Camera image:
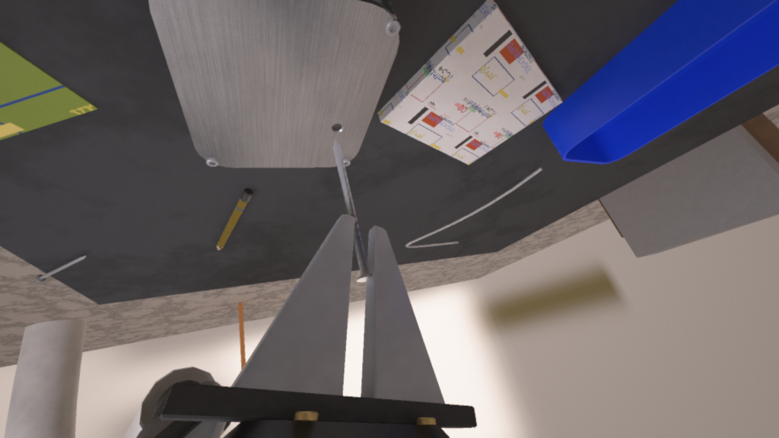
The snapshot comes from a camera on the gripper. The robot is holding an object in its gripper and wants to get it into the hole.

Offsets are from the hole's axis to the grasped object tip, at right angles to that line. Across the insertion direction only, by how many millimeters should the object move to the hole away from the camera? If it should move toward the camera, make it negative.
+2.5 mm

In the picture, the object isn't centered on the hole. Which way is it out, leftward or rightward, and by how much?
Leftward, 2.3 mm
